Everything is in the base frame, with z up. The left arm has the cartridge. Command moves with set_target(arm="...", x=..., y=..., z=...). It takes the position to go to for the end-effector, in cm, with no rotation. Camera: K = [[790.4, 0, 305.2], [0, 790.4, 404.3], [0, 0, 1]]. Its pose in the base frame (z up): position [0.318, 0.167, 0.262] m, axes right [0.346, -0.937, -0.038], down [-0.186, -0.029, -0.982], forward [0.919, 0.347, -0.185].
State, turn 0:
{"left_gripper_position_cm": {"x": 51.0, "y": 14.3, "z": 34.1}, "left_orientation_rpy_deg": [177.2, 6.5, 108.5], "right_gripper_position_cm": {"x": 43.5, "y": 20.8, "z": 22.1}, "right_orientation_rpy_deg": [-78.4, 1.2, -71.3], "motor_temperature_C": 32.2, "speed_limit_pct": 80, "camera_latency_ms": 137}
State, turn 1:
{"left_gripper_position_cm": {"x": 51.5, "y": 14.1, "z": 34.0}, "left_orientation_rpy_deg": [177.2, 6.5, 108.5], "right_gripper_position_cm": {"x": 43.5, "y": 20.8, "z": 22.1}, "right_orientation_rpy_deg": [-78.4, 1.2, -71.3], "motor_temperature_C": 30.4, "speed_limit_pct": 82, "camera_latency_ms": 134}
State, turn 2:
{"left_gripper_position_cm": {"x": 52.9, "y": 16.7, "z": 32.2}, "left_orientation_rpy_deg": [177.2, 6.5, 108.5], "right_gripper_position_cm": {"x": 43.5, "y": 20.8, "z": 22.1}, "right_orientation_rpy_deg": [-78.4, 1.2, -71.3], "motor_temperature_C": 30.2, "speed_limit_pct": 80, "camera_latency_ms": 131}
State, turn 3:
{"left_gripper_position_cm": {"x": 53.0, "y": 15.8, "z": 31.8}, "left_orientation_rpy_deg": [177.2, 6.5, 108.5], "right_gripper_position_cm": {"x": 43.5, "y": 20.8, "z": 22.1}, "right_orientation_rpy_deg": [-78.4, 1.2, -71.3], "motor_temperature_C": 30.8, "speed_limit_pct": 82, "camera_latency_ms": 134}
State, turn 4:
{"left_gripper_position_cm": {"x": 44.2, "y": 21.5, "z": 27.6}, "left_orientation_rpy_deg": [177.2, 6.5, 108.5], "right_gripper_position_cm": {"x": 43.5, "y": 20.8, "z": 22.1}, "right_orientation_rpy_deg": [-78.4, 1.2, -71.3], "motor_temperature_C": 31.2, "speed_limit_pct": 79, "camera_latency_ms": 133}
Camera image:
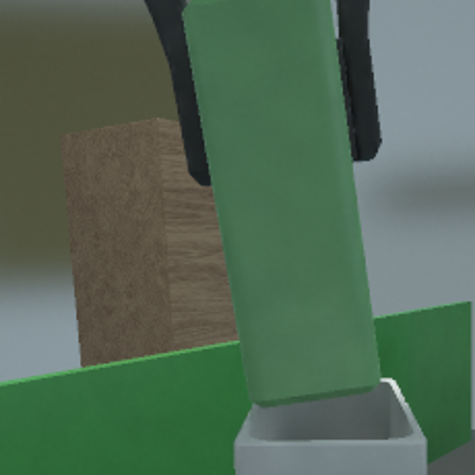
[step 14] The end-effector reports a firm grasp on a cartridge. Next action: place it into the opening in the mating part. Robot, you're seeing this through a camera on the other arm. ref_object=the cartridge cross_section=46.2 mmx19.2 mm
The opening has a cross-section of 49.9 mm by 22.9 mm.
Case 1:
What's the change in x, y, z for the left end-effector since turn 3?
{"x": -8.8, "y": 5.7, "z": -4.2}
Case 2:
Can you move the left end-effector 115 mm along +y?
set_target(arm="left", x=44.2, y=33.0, z=27.6)
